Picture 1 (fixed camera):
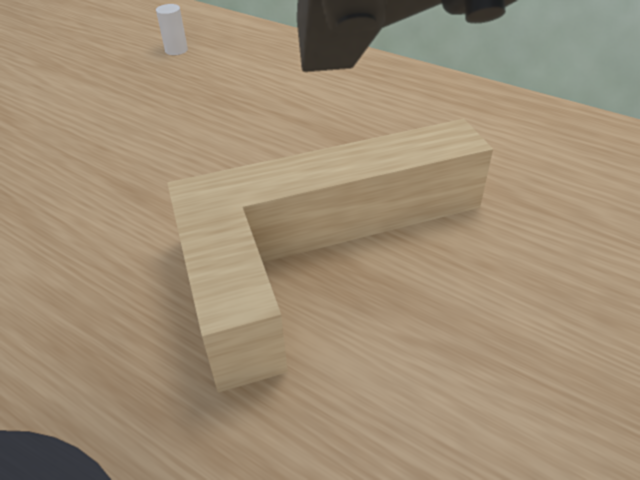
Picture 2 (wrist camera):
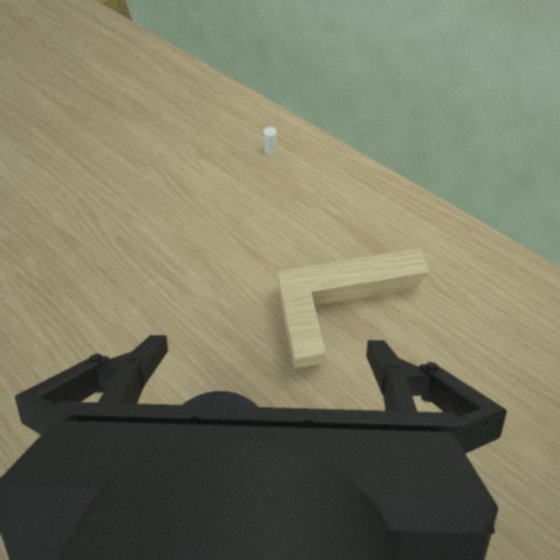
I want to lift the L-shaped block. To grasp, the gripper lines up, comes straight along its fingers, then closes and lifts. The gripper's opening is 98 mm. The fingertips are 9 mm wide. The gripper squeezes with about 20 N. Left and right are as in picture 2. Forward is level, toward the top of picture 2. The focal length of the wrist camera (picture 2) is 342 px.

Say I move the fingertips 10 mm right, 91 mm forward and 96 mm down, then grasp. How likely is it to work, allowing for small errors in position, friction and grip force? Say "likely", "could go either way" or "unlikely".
unlikely

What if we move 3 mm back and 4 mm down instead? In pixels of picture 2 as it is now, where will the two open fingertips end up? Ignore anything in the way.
[169, 352] and [365, 357]

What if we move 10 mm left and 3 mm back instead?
[147, 350] and [347, 354]
